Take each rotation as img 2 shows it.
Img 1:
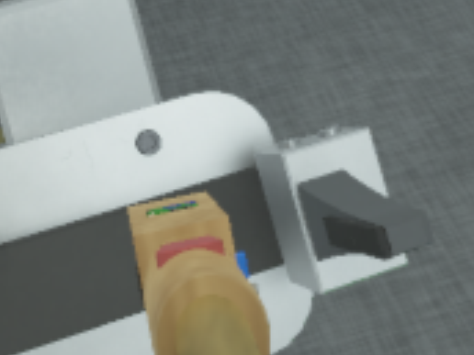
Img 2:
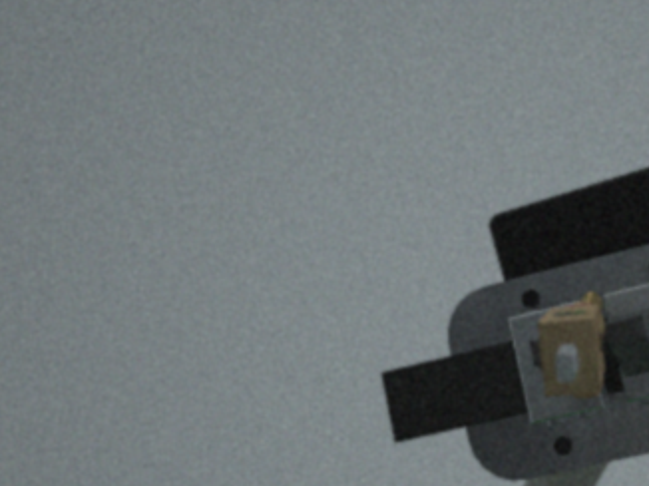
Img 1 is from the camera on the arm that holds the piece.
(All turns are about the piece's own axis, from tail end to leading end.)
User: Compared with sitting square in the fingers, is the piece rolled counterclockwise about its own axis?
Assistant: No

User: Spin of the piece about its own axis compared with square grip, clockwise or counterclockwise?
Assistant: Clockwise
